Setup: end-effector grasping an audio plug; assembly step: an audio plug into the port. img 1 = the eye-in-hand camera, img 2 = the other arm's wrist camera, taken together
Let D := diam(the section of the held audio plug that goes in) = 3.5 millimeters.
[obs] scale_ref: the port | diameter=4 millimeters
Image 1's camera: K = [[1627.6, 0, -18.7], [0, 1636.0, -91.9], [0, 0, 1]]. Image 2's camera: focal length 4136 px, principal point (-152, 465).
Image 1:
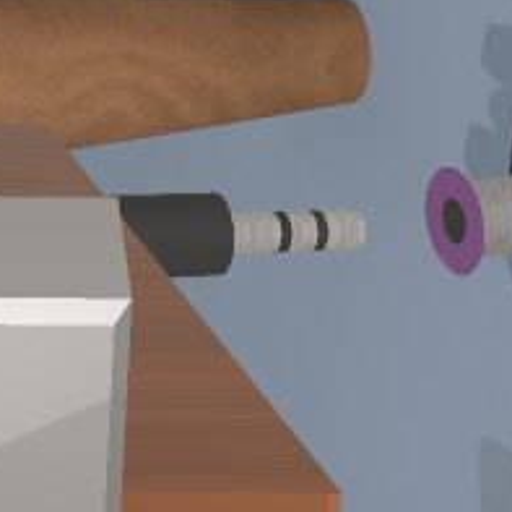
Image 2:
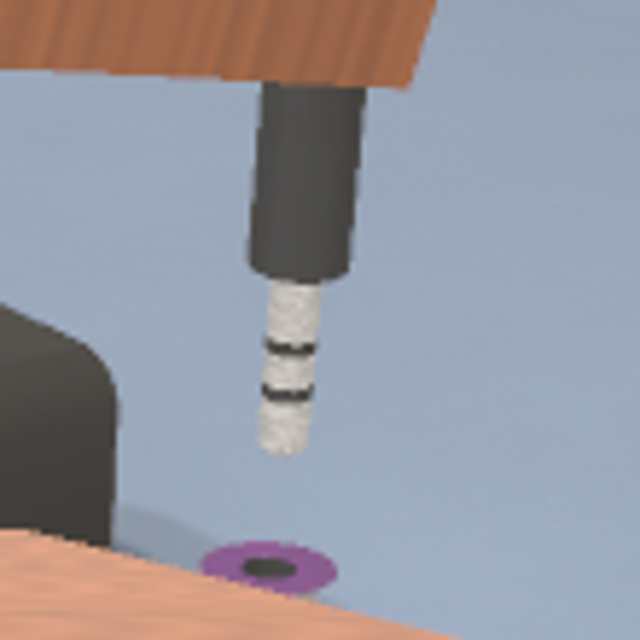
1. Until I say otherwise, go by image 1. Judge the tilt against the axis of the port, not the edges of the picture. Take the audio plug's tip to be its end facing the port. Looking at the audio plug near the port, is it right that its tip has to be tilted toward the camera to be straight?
Yes
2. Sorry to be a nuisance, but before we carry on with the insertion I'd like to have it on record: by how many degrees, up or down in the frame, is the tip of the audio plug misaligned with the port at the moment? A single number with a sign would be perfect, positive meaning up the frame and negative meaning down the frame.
-4°
